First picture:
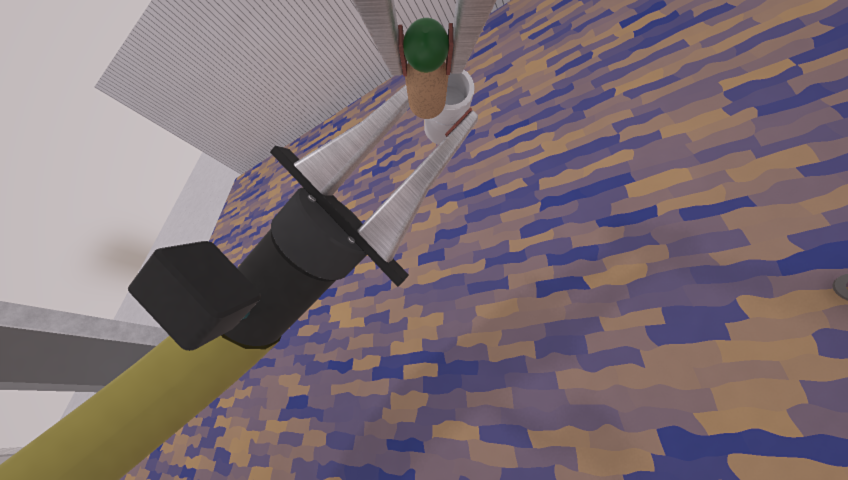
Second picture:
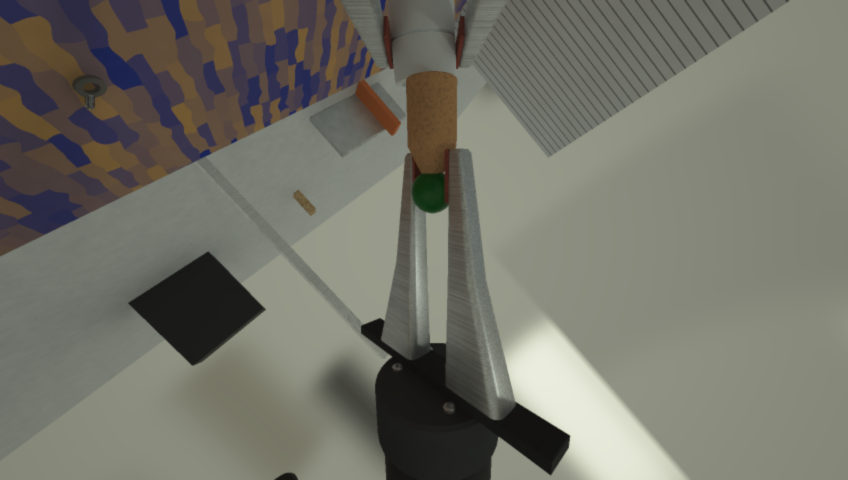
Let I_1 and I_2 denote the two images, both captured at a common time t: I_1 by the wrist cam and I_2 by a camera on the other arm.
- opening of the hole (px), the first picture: (450, 86)
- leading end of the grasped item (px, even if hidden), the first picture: (427, 101)
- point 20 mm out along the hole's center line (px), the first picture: (455, 57)
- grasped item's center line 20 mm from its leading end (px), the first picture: (426, 78)
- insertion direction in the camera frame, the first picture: [-0.02, 0.13, 0.99]
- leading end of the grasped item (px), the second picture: (431, 79)
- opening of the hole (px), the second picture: (425, 83)
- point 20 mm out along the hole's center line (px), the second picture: (428, 135)
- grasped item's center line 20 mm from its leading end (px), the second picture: (432, 137)
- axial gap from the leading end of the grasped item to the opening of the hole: 1.2 mm
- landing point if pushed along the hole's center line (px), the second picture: (431, 75)
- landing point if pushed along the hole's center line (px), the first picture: (427, 102)

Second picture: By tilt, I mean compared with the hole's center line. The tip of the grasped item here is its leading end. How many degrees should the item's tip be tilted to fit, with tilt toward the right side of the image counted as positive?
-3°

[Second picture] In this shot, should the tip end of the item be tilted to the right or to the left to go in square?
It should be tilted to the left.

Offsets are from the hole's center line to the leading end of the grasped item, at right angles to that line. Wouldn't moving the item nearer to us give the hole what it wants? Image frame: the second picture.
No

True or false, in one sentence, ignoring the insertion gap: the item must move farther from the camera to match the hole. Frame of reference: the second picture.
True, it must move farther from the camera.

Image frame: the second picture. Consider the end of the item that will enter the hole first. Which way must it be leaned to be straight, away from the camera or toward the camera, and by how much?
Toward the camera, 6°

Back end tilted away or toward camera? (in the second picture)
toward

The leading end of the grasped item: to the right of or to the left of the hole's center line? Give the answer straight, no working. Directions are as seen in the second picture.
right

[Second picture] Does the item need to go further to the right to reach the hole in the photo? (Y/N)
N
